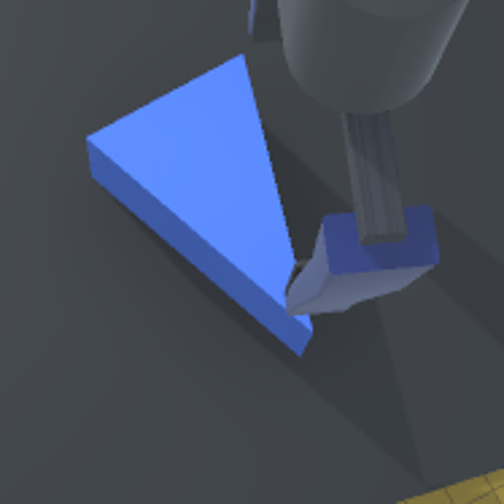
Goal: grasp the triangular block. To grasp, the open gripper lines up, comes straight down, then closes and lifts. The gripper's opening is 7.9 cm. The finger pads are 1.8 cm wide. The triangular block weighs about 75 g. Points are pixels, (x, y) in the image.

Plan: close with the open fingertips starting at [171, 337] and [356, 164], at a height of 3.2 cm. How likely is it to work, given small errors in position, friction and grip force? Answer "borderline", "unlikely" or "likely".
borderline
